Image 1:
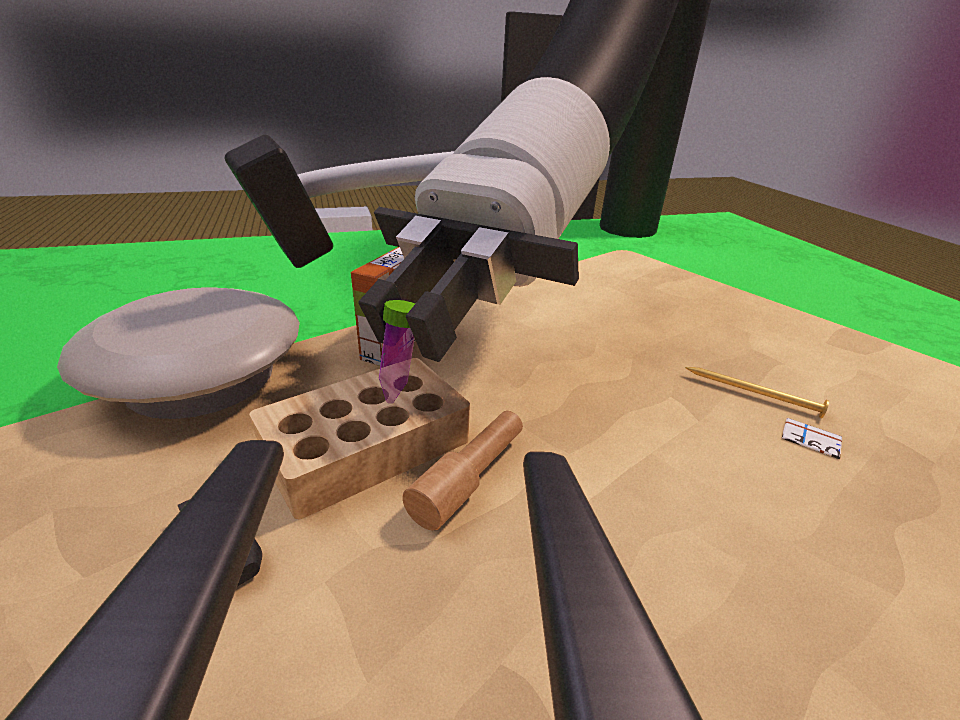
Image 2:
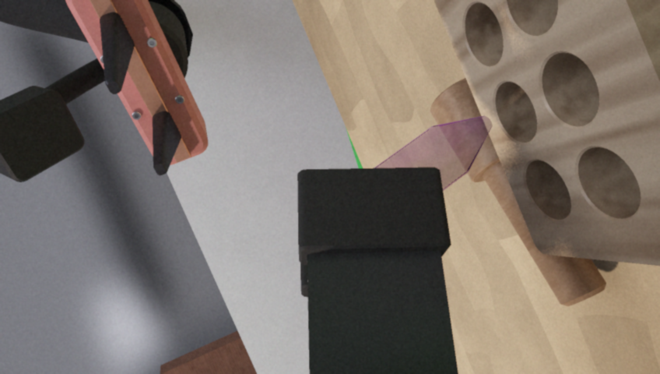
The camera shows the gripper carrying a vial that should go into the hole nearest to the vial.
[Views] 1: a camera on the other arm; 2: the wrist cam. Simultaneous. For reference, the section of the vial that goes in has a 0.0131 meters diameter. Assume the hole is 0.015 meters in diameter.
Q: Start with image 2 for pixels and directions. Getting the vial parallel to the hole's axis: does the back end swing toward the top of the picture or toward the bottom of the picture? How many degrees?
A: up, 13°
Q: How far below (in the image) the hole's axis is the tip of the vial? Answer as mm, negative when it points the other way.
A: -0.5
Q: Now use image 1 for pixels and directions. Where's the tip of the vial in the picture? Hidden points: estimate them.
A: [389, 401]
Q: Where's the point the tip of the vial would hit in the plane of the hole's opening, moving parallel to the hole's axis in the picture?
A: [390, 414]
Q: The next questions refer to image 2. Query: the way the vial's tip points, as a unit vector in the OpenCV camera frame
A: [0.80, -0.57, 0.21]
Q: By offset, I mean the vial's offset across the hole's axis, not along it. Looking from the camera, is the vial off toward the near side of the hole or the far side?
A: Near side
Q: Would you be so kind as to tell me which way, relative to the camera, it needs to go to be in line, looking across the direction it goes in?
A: Away from the camera
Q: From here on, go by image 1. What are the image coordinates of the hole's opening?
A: [392, 415]
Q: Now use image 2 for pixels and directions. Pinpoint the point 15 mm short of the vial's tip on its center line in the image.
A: [437, 158]
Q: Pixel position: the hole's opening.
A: [513, 113]
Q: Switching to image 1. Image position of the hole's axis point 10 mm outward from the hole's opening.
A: [391, 398]
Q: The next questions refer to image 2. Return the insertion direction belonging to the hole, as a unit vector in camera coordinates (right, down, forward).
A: [0.91, -0.37, 0.18]
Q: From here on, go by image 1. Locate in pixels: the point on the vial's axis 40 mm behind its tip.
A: [401, 321]
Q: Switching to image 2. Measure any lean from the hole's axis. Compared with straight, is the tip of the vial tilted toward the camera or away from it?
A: The tip is tilted 2° away from the camera.
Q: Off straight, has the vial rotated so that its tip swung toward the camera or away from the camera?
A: Away from the camera
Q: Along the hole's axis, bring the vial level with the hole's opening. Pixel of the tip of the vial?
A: [514, 110]
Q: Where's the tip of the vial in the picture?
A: [486, 121]
